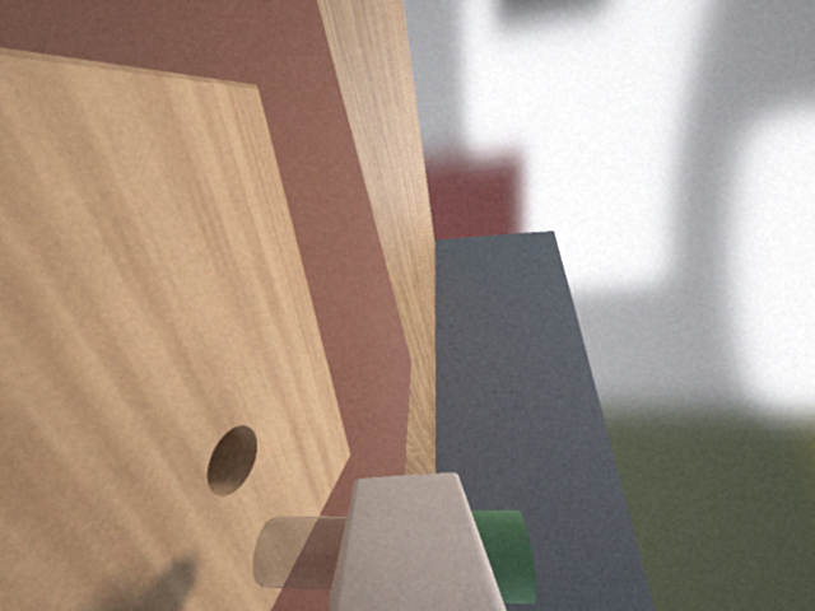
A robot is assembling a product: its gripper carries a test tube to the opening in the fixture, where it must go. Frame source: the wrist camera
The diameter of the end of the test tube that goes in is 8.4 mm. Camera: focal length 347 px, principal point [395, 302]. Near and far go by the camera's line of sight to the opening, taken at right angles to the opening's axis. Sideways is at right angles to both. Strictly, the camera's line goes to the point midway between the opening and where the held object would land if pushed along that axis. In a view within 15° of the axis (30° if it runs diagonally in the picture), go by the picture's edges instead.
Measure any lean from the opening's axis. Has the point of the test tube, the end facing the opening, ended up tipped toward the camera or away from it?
Toward the camera
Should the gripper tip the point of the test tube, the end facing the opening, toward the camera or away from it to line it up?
Away from it
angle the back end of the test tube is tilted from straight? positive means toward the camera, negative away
-8.4°
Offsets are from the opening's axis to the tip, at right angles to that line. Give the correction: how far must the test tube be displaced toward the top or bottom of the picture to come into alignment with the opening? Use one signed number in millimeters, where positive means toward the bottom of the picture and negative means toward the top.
-10 mm
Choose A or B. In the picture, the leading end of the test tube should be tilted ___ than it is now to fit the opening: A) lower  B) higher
B
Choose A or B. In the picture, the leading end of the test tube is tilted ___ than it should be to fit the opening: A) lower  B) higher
A
